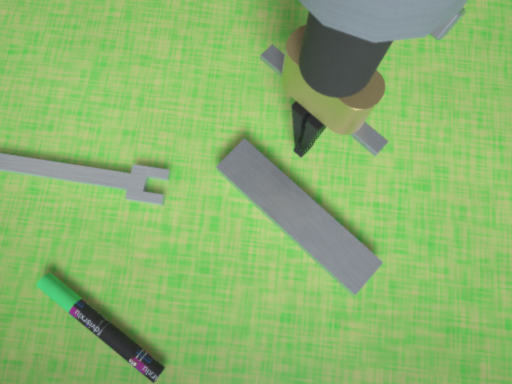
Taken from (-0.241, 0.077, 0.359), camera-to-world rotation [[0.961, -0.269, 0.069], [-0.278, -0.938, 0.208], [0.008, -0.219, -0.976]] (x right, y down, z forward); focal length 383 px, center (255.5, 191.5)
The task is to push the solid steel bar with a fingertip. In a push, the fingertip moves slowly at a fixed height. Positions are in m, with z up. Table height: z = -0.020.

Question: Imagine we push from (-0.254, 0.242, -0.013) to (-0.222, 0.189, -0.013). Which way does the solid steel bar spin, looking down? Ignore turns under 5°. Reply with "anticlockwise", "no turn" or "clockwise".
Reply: no turn
